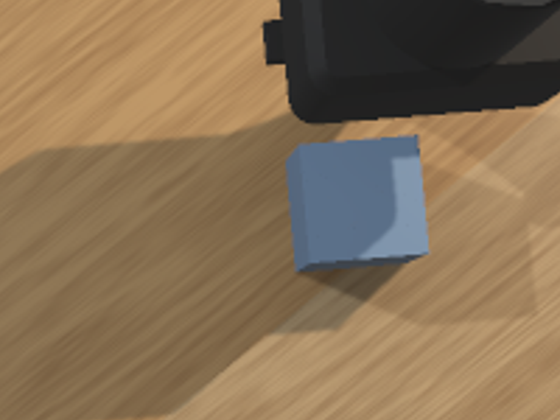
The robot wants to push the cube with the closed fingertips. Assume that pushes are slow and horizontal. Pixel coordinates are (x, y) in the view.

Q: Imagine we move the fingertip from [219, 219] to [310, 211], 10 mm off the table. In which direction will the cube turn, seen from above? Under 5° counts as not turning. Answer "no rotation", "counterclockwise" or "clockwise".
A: no rotation
